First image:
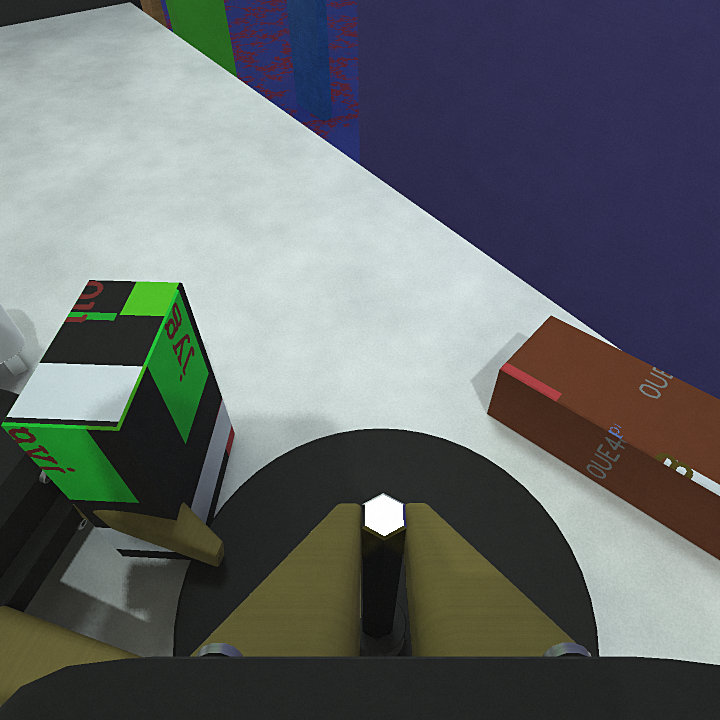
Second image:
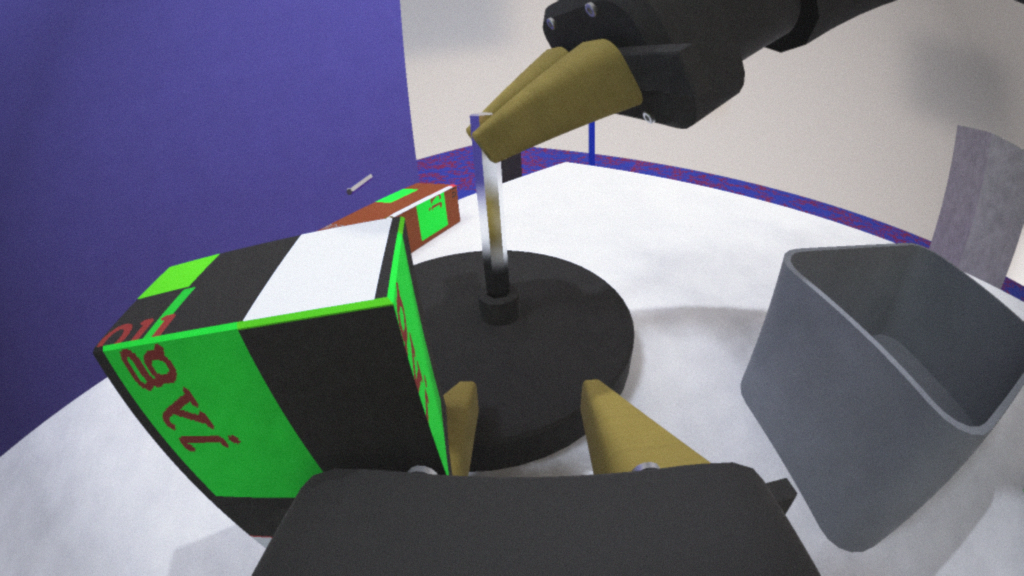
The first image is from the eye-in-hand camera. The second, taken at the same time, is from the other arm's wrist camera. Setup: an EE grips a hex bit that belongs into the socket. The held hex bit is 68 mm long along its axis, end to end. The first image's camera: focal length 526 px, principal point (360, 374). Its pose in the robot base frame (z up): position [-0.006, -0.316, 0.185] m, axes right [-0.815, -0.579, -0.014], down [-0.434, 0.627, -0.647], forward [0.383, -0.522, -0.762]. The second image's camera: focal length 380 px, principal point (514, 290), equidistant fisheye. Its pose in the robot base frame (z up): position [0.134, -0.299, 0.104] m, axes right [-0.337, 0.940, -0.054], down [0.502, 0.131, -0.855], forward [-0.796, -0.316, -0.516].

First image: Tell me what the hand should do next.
It's lined up and straight, so guide it straight in.
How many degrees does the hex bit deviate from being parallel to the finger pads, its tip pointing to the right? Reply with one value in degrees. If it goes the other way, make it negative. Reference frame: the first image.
-1
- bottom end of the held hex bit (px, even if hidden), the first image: (377, 621)
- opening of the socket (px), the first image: (377, 622)
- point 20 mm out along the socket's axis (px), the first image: (378, 600)
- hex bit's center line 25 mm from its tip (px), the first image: (379, 592)
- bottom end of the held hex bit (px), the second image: (498, 289)
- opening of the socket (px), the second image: (498, 292)
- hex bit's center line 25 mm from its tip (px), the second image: (493, 231)
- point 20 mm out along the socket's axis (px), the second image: (494, 246)
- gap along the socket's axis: 1.1 mm
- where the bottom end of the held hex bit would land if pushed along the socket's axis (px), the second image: (498, 292)
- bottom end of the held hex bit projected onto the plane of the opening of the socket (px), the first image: (377, 622)
